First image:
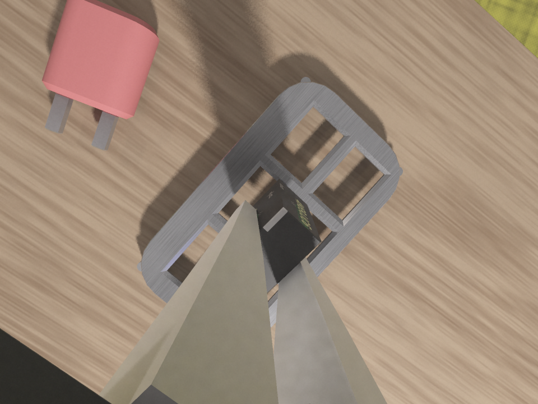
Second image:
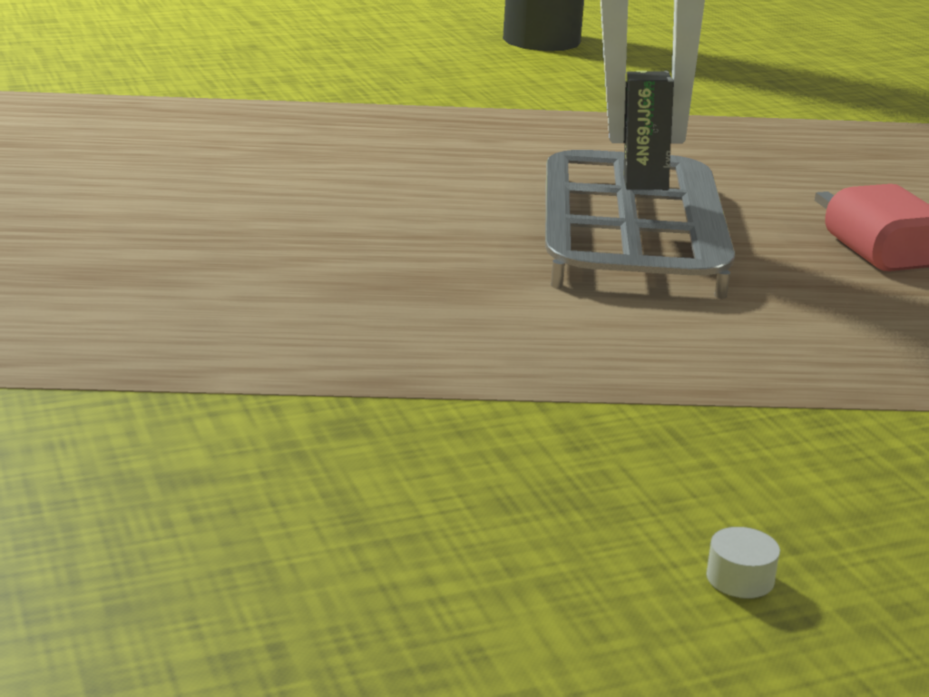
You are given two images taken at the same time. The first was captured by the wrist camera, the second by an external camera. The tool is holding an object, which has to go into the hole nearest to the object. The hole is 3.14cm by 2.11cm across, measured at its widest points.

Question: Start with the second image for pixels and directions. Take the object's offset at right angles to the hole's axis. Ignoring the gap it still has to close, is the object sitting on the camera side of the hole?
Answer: Yes
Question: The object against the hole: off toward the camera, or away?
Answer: toward the camera
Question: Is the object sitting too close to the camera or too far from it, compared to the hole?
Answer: Too close
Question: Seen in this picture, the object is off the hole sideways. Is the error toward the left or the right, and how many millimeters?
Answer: Toward the left, 7.4 mm
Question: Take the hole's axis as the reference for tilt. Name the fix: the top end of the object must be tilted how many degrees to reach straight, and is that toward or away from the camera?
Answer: 9 degrees toward the camera
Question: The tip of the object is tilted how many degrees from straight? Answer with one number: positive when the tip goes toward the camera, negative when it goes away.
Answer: +9°
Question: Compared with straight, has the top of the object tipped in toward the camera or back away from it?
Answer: It has tipped 9 degrees back away from the camera.
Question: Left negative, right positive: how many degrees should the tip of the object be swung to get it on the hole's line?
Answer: -4°
